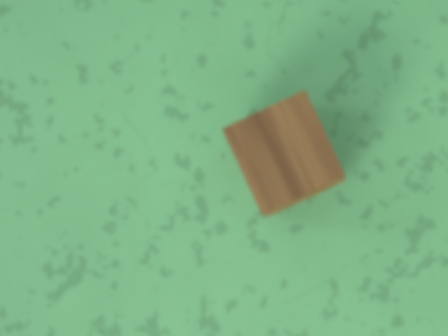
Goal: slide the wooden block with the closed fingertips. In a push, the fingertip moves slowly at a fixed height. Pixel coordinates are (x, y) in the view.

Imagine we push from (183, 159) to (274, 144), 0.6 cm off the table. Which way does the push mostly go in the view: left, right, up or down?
right

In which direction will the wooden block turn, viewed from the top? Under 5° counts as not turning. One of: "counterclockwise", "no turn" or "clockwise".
clockwise
